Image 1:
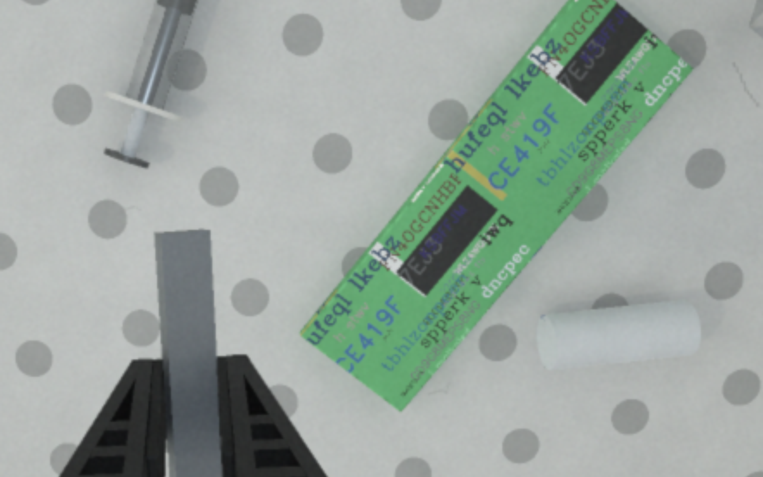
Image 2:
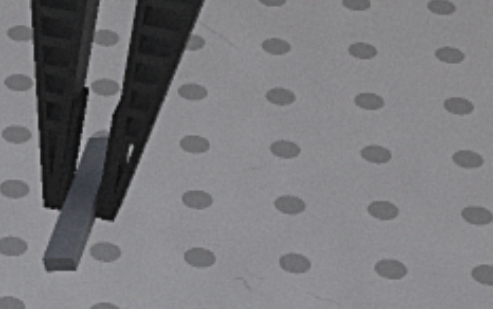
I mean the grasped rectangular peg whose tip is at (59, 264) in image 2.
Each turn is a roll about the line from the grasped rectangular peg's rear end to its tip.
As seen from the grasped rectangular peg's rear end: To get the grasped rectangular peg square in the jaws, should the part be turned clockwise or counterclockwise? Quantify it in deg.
counterclockwise, 18°

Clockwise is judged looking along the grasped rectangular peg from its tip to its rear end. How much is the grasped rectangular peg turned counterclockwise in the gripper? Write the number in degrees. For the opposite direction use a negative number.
18
